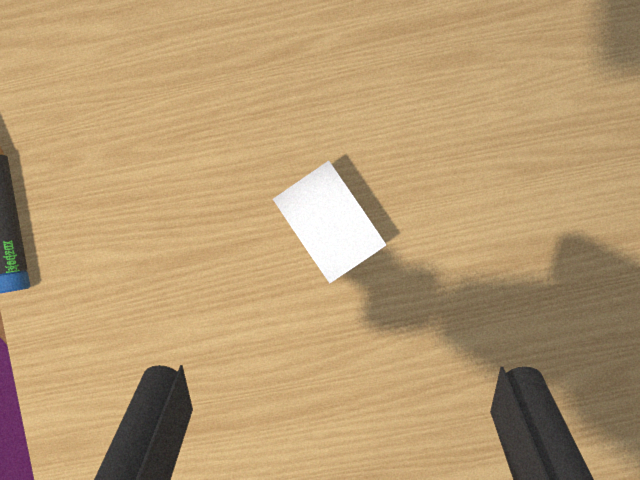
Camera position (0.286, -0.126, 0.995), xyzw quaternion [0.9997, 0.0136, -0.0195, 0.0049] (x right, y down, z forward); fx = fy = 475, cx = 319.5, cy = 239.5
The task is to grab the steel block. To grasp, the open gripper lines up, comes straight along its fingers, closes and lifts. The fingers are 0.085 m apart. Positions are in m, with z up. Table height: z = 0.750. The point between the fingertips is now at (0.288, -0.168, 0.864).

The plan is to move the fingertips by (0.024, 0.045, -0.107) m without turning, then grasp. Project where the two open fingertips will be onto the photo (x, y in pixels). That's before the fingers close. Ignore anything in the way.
(305, 231) and (476, 230)

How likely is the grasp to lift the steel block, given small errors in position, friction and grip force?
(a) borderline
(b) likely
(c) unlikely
c

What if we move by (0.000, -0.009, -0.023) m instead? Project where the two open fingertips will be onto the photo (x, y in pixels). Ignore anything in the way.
(209, 392) and (470, 393)

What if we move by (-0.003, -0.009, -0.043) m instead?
(215, 373) and (445, 374)

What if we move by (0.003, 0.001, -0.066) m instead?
(246, 335) and (450, 336)

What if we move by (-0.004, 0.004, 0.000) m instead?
(175, 373) and (481, 374)

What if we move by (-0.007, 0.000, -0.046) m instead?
(208, 348) and (434, 348)
